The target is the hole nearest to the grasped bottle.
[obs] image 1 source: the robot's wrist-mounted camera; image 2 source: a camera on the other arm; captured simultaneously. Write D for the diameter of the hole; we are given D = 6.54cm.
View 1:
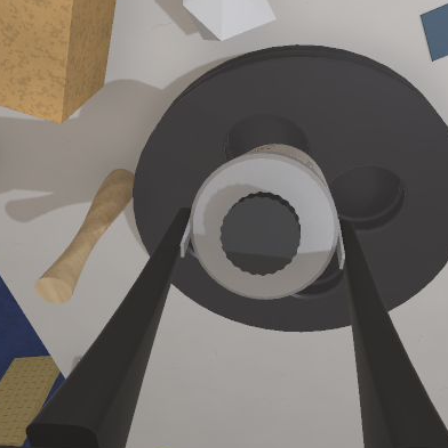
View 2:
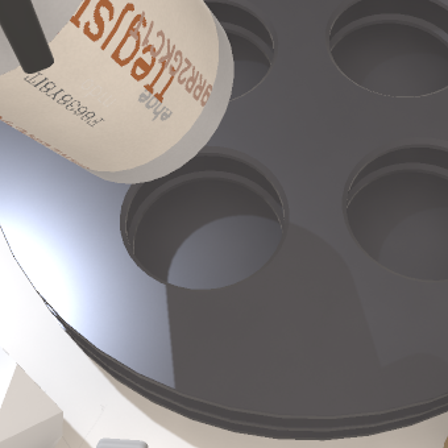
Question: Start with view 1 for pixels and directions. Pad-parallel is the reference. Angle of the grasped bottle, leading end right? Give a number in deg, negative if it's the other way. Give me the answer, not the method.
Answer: 4

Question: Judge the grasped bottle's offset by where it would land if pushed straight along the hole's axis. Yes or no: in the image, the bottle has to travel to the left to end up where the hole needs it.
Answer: Yes

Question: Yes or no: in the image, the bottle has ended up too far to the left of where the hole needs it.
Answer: No

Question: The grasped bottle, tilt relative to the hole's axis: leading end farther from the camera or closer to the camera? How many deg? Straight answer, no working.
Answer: 24 degrees farther

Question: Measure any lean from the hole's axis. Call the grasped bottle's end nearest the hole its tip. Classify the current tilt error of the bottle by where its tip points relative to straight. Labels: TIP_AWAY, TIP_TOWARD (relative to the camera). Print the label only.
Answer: TIP_AWAY

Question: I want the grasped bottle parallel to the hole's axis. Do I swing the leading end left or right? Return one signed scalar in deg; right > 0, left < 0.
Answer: -4

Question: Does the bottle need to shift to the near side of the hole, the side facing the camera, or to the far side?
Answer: far

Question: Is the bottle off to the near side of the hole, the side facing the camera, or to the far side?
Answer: near
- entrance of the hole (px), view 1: (266, 154)
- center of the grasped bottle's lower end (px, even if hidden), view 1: (276, 194)
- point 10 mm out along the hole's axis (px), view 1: (265, 161)
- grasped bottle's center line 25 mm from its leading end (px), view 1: (273, 201)
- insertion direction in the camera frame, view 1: [0.02, -0.51, 0.86]
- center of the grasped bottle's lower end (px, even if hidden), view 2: (145, 91)
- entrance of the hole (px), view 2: (204, 215)
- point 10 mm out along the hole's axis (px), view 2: (202, 201)
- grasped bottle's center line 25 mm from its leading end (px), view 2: (102, 52)
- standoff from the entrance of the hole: 68.7 mm
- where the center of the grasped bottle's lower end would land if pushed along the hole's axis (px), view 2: (172, 208)
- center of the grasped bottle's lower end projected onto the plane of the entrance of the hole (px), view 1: (279, 143)

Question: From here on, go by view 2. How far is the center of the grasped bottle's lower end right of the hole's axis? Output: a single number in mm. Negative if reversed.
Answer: -12.4

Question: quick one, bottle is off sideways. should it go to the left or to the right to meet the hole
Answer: to the right

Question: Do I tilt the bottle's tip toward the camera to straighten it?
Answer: Yes.

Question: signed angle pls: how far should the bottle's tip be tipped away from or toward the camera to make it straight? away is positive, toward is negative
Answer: -10°
